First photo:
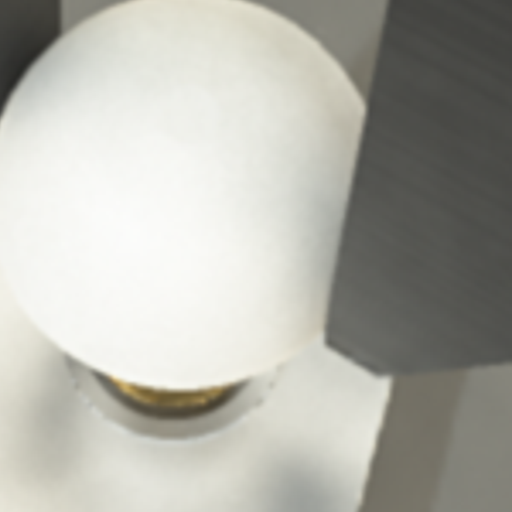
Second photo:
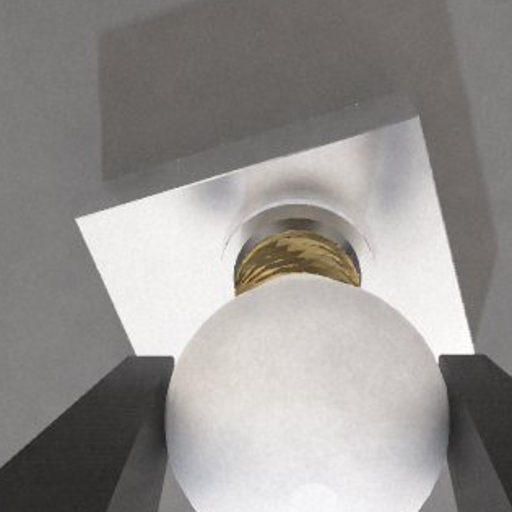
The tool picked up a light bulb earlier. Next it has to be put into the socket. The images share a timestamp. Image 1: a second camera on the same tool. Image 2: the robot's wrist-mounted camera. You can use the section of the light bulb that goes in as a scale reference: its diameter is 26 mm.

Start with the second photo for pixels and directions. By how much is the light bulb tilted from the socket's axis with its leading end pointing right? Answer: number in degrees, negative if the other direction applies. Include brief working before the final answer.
Leading end at (297, 287)
50 mm back along its center line: (306, 408)
If it were straight, that would be at (296, 411)
The difference has a component of 10.0 px right
At about 6.51 px/mm, that's 10.0 / 6.51 = 1.5 mm
Its tail end leans asin(1.5 / 50) = 2° that way, so its leading end points left
So: -2

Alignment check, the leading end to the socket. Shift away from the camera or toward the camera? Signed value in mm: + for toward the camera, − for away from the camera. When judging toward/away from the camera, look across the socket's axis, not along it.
0.0

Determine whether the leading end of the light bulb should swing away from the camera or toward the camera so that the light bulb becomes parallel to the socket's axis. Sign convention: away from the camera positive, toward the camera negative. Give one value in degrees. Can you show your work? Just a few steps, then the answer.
If it were straight, the light bulb would be seen about 22° from end-on
It's seen about 22° from end-on
Its tail end leans 22 - 22 = 0°
So: 0
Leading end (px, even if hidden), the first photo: (172, 323)
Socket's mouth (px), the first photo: (173, 331)
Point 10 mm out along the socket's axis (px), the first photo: (172, 313)
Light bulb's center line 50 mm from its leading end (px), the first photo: (181, 204)
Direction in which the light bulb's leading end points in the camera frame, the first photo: [0.07, 0.25, 0.96]
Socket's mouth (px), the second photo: (297, 279)
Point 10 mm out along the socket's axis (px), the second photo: (297, 298)
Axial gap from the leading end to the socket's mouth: 4.5 mm
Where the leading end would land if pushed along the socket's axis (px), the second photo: (297, 279)
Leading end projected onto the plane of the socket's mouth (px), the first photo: (173, 331)
